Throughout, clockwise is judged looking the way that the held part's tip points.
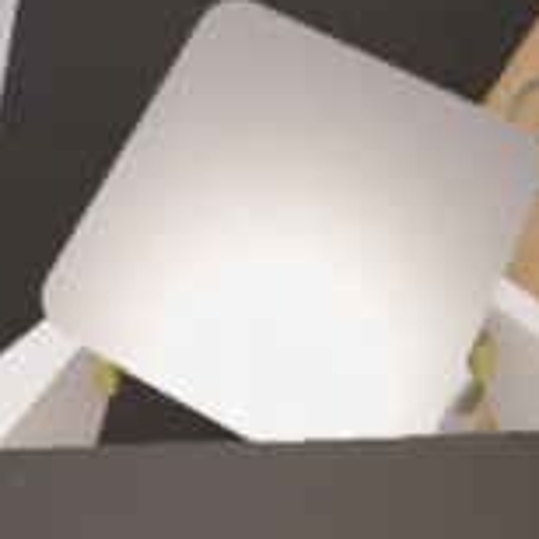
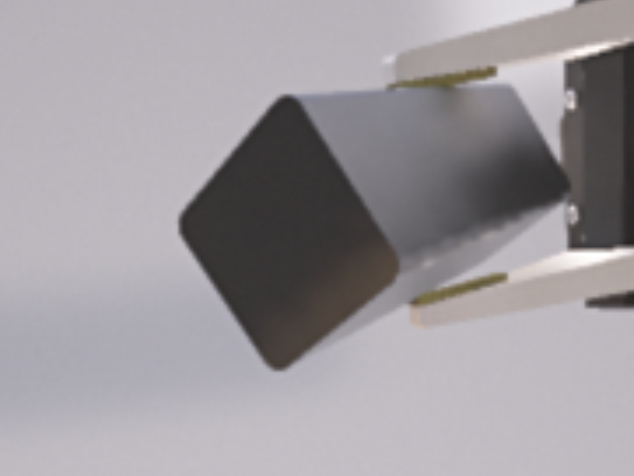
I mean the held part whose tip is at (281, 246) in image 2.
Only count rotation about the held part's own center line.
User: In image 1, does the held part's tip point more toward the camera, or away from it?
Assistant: away
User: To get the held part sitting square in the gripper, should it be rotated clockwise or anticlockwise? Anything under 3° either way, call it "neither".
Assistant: anticlockwise
